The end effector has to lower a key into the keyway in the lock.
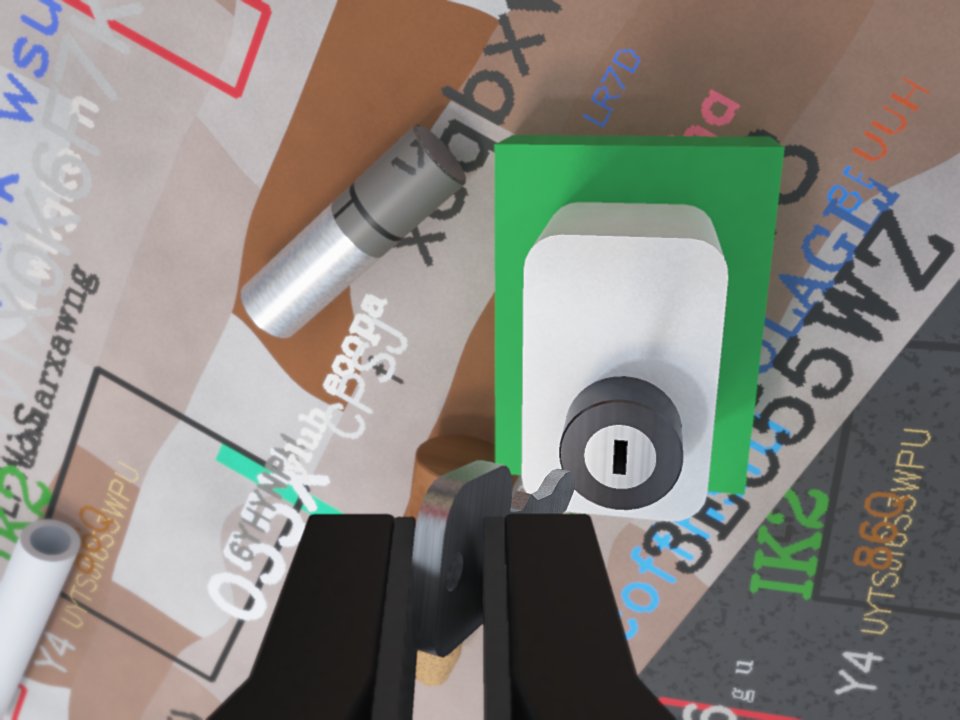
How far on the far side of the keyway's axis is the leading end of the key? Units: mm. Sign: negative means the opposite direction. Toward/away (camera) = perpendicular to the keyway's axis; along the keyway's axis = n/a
-3.5
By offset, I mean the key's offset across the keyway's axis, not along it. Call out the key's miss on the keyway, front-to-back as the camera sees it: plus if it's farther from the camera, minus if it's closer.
-3.5 mm
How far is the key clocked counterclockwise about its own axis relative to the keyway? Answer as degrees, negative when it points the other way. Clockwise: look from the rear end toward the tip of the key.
-2
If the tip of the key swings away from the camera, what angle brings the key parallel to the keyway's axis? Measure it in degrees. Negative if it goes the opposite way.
-15
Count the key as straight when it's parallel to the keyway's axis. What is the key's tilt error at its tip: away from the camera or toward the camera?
The tip is off by 15° away from the camera.
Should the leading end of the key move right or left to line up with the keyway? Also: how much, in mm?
7.8 mm right
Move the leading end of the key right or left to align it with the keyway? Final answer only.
right
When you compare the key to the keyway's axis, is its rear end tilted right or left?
left
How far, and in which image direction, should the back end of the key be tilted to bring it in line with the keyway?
13° to the right
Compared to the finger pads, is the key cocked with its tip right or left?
right
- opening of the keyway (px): (620, 457)
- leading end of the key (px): (568, 483)
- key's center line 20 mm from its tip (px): (524, 513)
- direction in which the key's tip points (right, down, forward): [0.40, -0.05, 0.92]
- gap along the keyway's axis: 19.0 mm
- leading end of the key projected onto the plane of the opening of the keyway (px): (578, 432)
